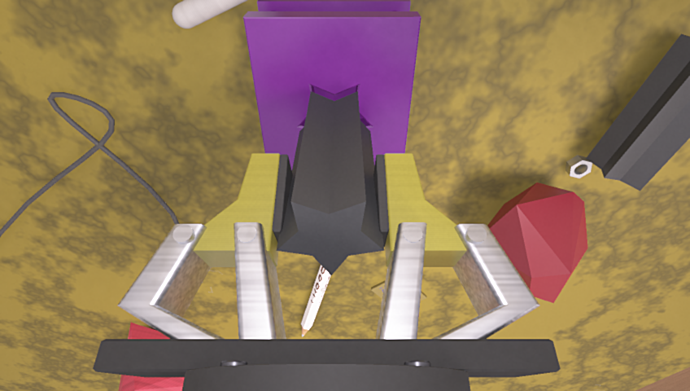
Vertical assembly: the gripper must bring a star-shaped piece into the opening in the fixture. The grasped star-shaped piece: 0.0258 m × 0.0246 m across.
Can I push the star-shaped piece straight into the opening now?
Yes. It's lined up and straight, so guide it straight in.
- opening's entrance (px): [335, 115]
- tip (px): [334, 120]
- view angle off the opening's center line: 26.4°
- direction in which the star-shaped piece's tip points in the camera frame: [0.00, -0.63, 0.78]
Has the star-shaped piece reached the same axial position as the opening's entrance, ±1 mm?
no
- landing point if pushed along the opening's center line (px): [335, 115]
